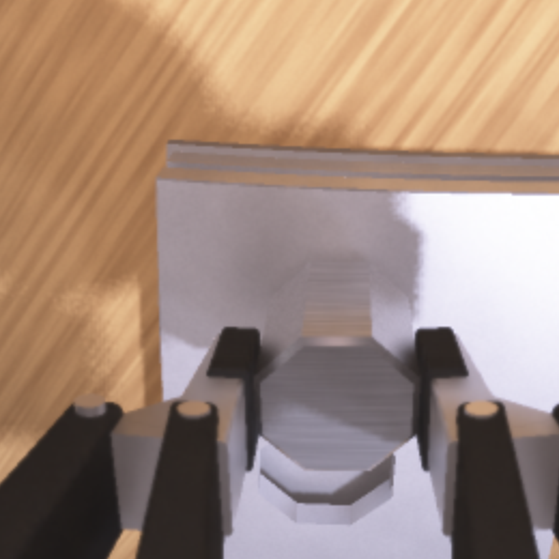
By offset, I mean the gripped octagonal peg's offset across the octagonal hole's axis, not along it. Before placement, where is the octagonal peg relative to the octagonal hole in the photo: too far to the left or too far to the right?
It's too far to the right.
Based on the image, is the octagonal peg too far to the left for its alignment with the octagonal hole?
No
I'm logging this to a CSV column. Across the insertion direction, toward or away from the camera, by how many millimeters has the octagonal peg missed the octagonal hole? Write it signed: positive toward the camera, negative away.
42
